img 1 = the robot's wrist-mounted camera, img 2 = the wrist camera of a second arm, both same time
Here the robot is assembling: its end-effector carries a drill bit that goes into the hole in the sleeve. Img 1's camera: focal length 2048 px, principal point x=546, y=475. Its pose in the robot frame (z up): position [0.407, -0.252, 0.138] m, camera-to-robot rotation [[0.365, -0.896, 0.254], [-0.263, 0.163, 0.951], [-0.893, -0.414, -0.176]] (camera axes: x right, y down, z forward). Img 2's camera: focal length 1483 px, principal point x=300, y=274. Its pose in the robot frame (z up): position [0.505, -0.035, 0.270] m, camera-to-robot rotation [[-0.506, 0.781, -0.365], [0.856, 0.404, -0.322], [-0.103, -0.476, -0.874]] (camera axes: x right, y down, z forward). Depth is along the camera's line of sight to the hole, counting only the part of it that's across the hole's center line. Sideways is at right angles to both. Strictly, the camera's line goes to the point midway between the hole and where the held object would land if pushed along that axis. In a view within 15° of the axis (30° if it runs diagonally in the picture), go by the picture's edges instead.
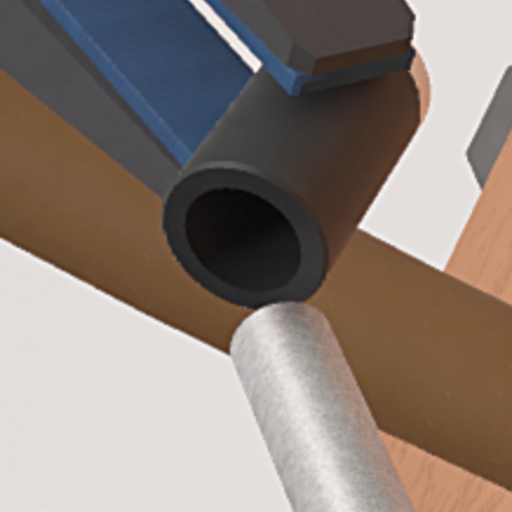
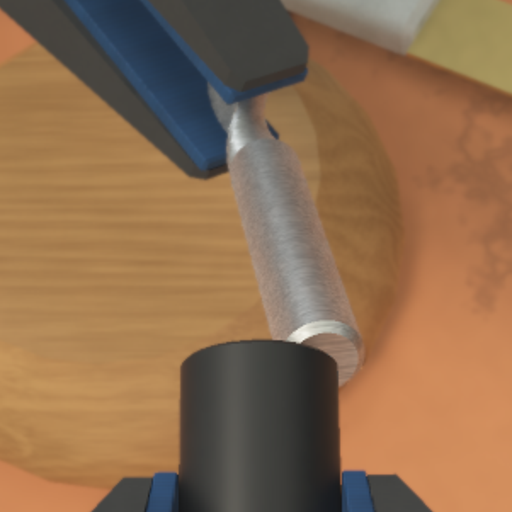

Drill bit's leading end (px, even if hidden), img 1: x=278, y=336
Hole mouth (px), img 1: x=242, y=240
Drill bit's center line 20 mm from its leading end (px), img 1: x=343, y=487
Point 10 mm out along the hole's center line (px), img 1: x=196, y=307
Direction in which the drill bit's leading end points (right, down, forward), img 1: [-0.35, -0.66, 0.67]
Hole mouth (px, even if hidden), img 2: x=259, y=365
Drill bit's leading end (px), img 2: x=323, y=361
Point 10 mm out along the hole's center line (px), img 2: x=258, y=270
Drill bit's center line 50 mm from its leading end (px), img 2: x=257, y=143
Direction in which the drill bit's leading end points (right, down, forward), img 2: [0.16, 0.52, -0.84]
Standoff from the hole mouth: 2 mm
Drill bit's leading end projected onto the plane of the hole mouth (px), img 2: x=324, y=382
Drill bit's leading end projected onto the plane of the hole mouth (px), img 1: x=287, y=322
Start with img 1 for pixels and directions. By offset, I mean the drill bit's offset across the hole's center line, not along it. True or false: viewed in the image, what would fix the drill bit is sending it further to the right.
False
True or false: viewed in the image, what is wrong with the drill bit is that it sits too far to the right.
True
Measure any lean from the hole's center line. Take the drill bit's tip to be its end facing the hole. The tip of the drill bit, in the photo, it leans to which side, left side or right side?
left
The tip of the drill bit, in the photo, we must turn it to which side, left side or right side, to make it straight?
right
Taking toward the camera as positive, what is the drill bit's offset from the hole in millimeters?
-5 mm
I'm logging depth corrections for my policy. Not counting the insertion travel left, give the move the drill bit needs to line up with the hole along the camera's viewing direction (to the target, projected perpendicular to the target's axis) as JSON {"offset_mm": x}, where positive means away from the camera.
{"offset_mm": -5}
